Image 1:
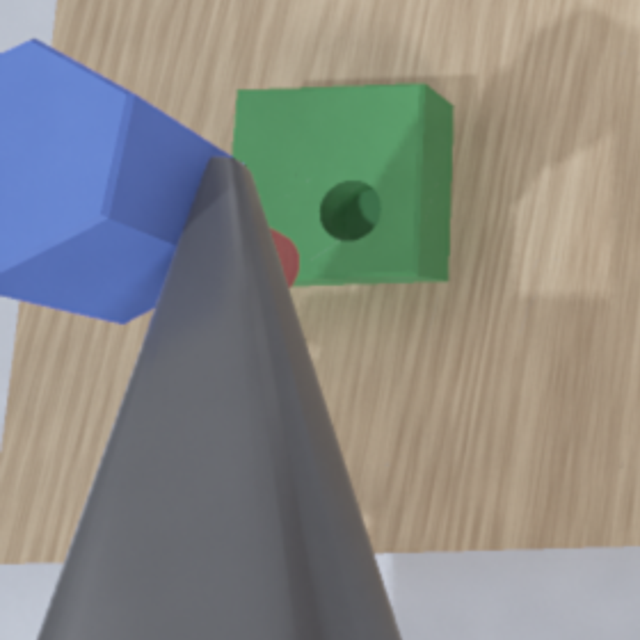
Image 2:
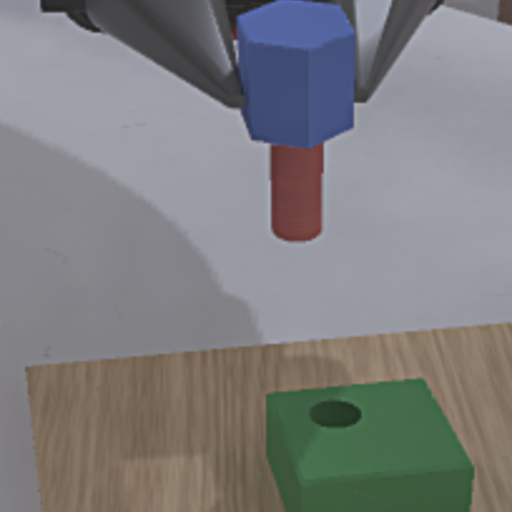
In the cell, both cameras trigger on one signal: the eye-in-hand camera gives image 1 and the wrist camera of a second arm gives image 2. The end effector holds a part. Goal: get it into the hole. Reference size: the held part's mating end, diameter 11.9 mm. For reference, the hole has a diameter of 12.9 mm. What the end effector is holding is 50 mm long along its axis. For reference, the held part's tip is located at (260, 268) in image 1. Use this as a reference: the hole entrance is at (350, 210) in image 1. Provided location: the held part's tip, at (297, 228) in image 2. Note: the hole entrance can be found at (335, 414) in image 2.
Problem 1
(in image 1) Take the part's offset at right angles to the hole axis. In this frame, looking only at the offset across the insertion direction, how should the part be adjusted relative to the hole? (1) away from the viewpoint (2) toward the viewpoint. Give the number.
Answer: 1
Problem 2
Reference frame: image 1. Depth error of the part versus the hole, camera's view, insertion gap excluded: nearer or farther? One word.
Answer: nearer
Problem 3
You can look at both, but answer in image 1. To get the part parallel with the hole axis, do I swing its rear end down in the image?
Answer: yes
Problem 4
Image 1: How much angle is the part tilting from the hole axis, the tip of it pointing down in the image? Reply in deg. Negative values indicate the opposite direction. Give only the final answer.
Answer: 8
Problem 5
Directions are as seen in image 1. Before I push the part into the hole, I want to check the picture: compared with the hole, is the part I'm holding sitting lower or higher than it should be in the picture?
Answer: lower
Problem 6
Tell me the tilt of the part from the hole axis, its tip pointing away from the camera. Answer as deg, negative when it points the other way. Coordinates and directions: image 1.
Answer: 1
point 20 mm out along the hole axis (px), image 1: (299, 194)
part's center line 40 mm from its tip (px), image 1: (72, 186)
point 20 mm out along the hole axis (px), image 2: (337, 340)
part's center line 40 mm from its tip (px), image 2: (295, 67)
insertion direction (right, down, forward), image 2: [0.00, 0.83, 0.56]
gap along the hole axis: 42 mm
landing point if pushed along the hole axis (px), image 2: (294, 384)
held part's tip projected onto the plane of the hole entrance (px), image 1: (378, 285)
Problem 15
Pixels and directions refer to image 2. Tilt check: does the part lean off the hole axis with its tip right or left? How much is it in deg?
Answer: right, 1°
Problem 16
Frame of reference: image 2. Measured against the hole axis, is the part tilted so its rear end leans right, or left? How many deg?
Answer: left, 1°
